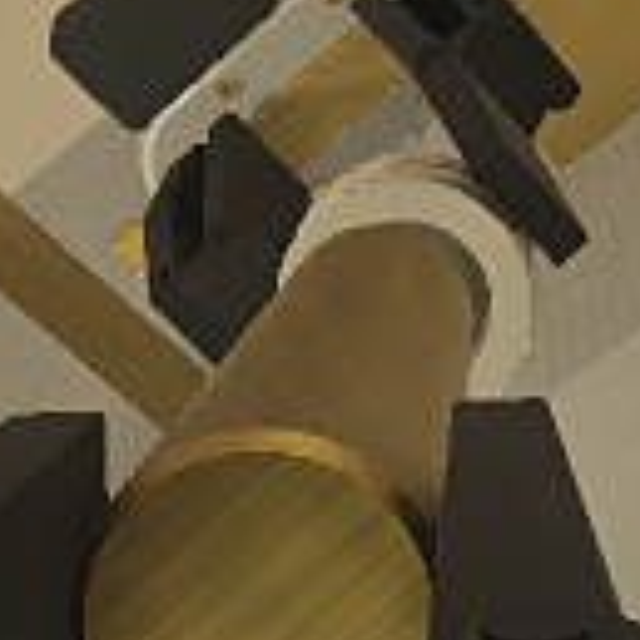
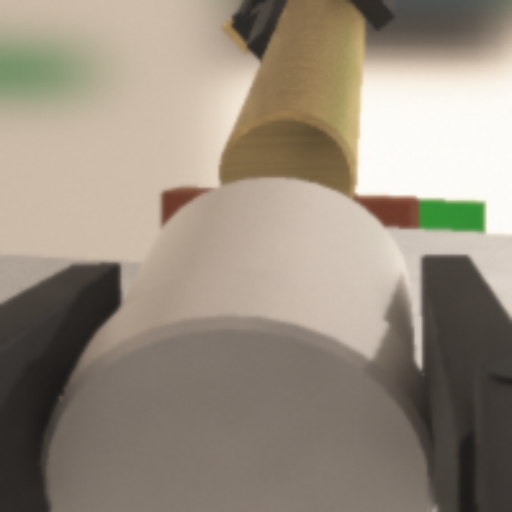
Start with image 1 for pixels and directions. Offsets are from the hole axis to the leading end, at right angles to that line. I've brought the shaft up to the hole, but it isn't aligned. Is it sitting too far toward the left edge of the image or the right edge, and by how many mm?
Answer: The left edge, 2 mm
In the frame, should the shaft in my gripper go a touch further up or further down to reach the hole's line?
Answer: down
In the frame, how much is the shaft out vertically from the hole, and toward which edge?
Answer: 4 mm, toward the top edge
